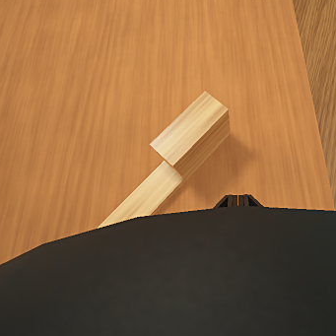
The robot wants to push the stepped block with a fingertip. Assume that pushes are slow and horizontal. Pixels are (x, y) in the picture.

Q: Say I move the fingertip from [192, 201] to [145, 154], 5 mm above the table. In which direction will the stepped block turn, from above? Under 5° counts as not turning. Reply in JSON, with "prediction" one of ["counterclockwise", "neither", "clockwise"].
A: {"prediction": "clockwise"}
